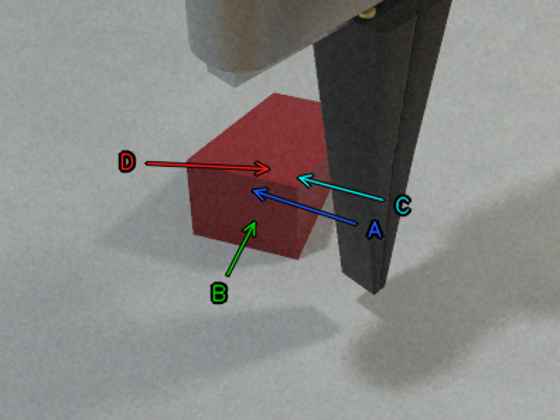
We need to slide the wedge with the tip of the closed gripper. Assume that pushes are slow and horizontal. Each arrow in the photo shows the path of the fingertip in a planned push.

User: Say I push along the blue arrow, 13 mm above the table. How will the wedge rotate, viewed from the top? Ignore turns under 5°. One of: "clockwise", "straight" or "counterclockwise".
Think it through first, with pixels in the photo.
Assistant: The push goes from (356, 223) to (254, 191).
In the photo, it goes mostly left.
The center of mass is at (273, 168).
The push's line passes below the center of mass.
Pushing left, below the center of mass, turns it clockwise.
Answer: clockwise
